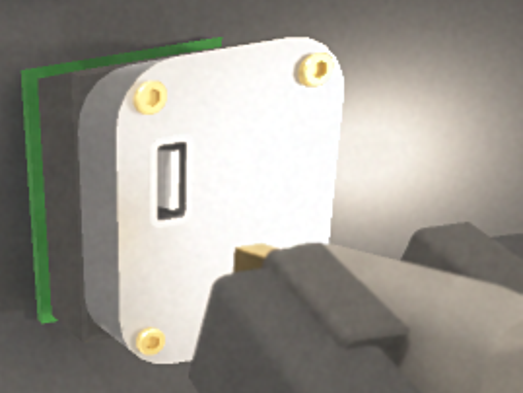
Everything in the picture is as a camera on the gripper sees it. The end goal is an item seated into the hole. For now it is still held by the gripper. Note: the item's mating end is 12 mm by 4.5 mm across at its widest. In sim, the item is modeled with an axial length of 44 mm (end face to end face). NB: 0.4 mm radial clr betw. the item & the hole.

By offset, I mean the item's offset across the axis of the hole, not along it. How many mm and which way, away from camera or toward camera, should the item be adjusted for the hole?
6.7 mm toward the camera.
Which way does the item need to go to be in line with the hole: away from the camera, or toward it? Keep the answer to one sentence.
It needs to go toward the camera.
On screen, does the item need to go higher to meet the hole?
Yes
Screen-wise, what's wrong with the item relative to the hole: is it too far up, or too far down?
It's too far down on the screen.
